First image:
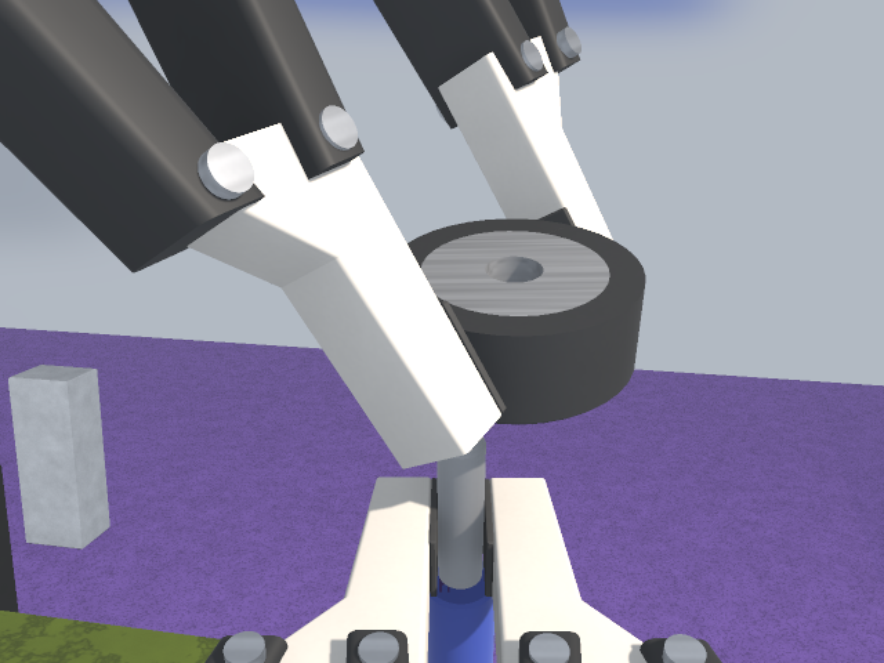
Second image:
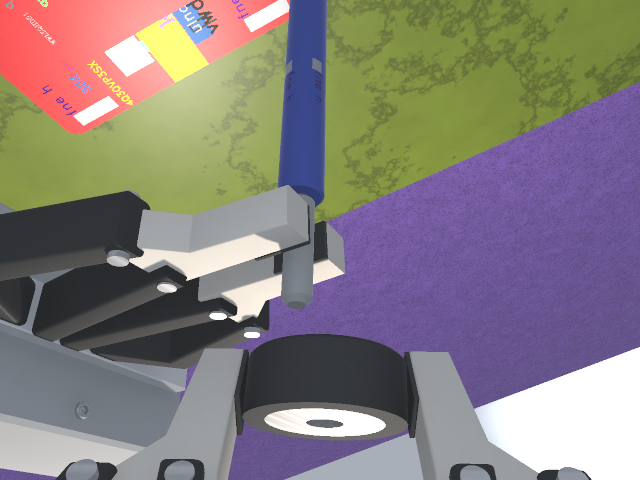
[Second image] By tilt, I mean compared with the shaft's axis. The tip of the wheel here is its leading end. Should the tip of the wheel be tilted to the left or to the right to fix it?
The tip should be tilted to the left.
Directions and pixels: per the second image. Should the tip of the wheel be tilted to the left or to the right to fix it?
The tip should be tilted to the left.
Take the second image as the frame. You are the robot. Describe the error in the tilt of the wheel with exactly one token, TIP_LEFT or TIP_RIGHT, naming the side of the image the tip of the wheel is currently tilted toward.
TIP_RIGHT
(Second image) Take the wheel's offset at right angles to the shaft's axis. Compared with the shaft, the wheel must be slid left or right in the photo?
Left
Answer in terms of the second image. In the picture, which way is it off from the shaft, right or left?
right
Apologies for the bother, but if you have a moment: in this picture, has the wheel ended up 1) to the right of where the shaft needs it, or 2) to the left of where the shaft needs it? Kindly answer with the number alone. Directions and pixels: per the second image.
1
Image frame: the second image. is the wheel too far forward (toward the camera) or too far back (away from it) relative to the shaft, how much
too far back, 3.8 mm
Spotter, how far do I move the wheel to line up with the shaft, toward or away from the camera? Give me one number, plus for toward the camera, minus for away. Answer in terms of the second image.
+3.8 mm
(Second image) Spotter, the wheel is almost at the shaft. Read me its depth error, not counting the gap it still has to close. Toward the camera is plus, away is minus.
-3.8 mm
